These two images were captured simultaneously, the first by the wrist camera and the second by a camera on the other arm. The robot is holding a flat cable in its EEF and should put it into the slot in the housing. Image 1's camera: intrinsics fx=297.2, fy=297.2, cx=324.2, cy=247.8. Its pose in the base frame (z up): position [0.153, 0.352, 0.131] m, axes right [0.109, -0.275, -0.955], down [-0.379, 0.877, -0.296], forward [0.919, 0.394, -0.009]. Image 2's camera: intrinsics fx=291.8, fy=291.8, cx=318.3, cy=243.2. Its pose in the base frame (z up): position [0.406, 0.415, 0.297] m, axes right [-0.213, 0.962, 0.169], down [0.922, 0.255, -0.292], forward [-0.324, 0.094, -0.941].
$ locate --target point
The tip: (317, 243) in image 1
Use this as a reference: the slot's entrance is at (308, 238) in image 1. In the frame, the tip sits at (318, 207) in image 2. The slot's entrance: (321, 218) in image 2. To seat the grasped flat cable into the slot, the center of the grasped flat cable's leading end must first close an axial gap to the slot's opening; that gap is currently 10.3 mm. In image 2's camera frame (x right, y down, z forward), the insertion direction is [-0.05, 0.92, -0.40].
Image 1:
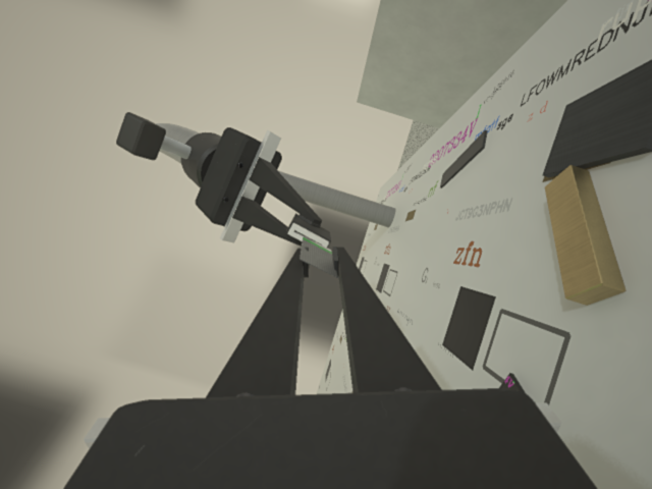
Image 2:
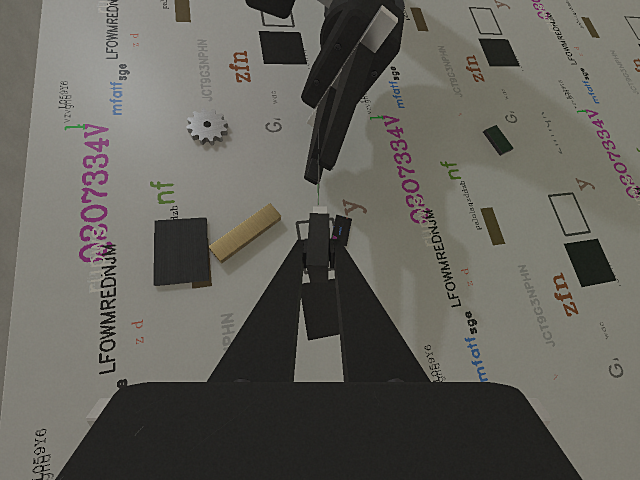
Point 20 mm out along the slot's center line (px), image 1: (307, 246)
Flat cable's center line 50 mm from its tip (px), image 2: (319, 143)
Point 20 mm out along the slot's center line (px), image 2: (322, 189)
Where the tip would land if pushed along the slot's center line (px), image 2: (317, 222)
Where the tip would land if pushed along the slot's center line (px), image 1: (317, 239)

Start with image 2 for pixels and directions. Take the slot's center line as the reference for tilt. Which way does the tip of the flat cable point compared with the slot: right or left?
Right

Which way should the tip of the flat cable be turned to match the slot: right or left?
Left

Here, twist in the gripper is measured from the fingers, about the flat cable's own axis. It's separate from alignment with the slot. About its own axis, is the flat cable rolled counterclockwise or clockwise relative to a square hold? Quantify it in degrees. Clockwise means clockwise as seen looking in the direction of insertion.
Clockwise, 29.6°

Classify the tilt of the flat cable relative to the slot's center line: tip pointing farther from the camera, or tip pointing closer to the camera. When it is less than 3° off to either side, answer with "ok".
ok

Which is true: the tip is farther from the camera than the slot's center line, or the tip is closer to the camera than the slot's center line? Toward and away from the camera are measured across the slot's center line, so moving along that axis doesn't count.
Farther

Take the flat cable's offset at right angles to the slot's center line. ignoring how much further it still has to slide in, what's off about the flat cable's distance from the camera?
it's too far

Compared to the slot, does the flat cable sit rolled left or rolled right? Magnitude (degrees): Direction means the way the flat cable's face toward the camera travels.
Right, 0.9°

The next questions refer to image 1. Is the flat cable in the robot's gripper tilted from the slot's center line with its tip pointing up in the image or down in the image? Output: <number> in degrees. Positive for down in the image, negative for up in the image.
1.9
